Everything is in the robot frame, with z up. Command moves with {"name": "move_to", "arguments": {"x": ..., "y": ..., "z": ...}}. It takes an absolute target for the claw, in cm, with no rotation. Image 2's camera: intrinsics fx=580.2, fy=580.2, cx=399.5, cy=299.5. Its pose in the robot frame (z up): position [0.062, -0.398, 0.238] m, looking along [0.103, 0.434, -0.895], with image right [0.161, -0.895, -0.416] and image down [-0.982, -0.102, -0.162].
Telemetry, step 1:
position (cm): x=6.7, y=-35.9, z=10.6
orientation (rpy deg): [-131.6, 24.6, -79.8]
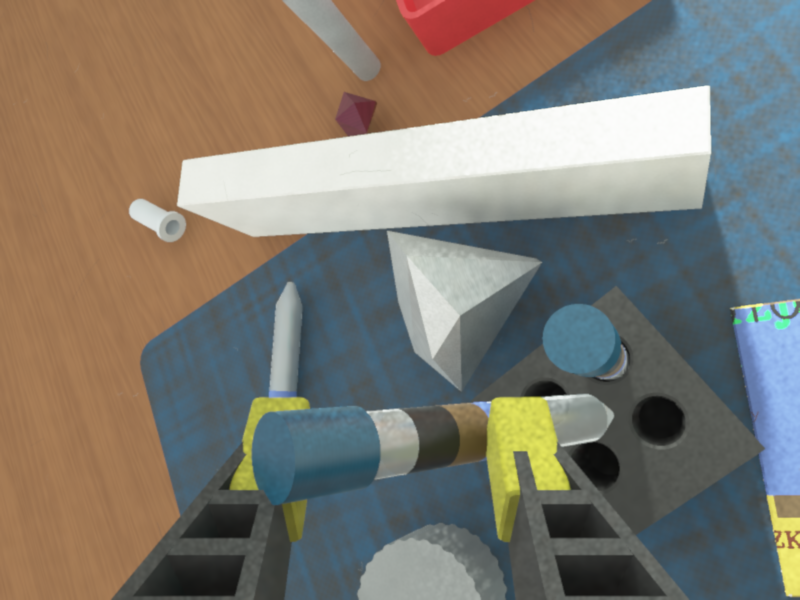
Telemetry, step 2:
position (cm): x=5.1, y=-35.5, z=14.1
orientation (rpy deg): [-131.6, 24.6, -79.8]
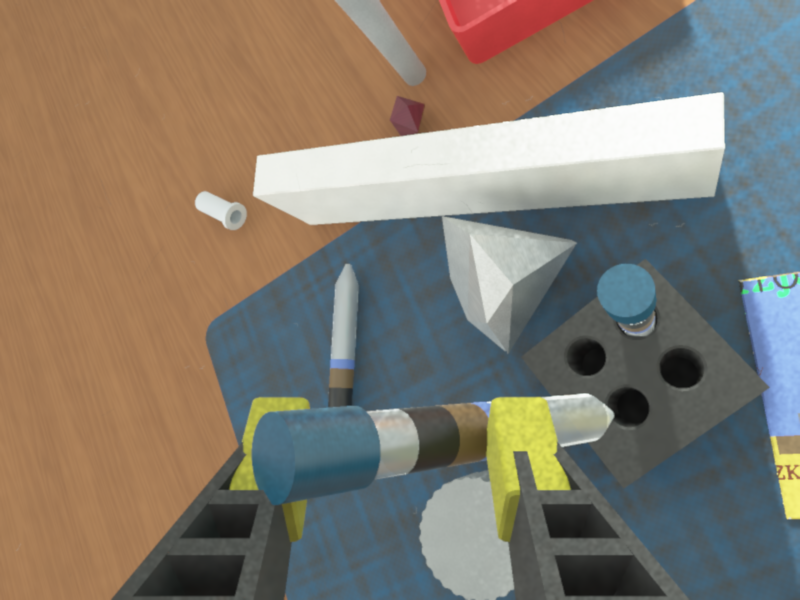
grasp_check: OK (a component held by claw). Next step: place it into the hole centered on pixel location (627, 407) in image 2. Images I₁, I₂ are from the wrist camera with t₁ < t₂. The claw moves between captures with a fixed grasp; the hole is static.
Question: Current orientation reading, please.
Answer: [-131.6, 24.6, -79.8]
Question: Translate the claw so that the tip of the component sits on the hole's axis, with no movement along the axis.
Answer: {"name": "move_to", "arguments": {"x": 5.3, "y": -35.6, "z": 14.1}}
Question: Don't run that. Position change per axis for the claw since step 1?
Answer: x=-1.6, y=0.4, z=3.5
